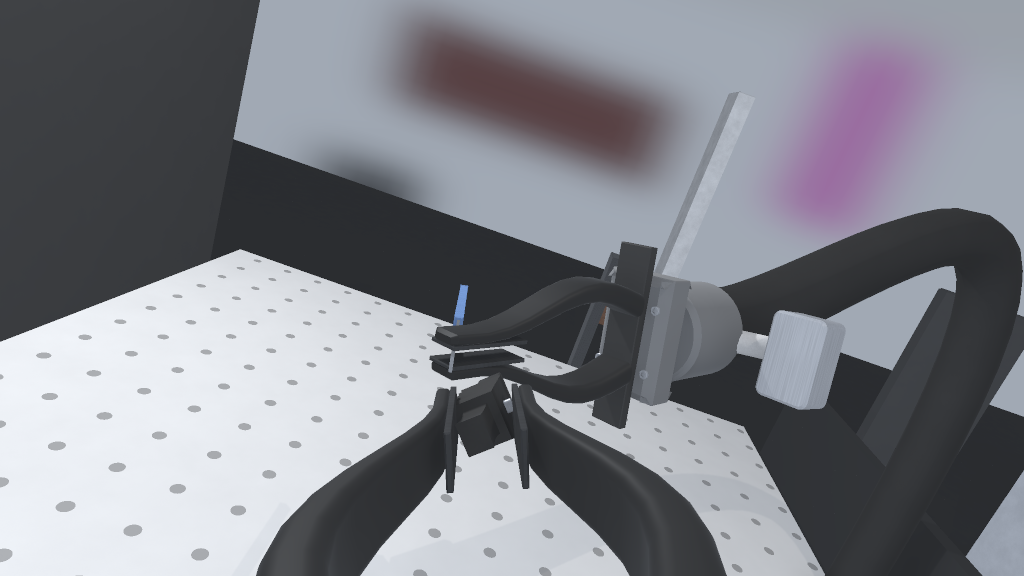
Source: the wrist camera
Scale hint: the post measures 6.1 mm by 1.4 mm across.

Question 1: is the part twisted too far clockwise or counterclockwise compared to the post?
counterclockwise

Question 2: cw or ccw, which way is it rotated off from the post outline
ccw

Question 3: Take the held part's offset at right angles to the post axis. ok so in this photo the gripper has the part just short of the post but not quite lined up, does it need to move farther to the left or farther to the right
farther to the left

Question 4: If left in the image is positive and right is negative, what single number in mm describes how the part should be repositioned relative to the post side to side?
+17 mm

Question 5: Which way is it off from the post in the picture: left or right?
Right

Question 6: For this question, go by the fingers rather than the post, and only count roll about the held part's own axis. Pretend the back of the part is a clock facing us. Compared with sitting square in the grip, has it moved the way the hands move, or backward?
It has moved backward, 21°.

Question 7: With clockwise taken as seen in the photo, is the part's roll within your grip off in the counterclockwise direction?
Yes

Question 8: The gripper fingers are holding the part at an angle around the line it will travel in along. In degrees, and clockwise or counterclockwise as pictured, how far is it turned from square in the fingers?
21 degrees, counterclockwise

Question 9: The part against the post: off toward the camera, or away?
away

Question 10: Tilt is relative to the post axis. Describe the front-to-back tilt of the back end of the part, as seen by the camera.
Leaning toward the camera

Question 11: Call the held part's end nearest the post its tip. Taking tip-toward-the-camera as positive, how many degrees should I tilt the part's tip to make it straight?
5 degrees

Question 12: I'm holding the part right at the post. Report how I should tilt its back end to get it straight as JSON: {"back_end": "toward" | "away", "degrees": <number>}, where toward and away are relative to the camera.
{"back_end": "away", "degrees": 5}

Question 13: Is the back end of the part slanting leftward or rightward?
It slants leftward.

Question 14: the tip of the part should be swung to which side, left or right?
left
